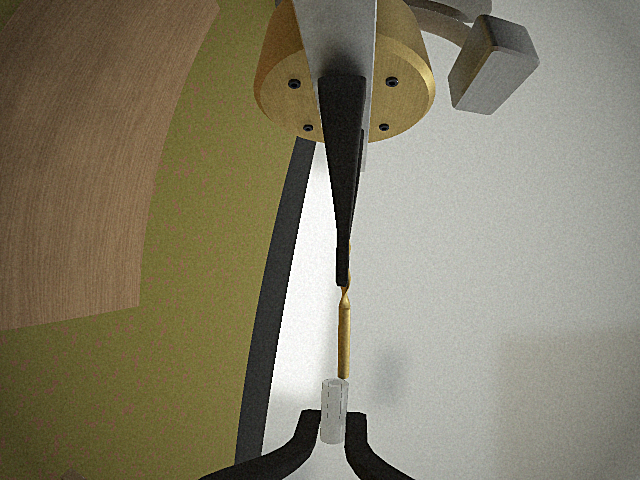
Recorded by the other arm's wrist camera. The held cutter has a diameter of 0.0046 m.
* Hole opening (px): (335, 382)
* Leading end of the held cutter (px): (343, 377)
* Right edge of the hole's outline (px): (342, 382)
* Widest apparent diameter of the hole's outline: 13 px
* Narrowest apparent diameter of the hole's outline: 5 px
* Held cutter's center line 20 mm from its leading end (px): (344, 330)
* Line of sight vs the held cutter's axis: 62°
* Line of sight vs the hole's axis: 68°
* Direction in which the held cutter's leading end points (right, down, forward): [0.00, 1.00, -0.03]
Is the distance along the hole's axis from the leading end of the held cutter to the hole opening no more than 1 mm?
Yes
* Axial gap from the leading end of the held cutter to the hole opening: 0 mm
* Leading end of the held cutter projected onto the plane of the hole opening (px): (343, 378)
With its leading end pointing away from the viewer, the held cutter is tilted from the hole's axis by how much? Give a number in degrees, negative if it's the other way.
7
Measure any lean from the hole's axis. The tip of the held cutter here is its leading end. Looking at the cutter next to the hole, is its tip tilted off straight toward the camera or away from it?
Its tip is tilted off away from the camera.
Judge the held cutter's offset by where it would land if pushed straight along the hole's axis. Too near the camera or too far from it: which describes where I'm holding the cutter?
Too far from it.
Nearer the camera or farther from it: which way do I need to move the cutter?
Nearer the camera.
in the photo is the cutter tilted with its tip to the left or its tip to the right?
right
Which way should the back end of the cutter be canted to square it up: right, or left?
It should be canted right.
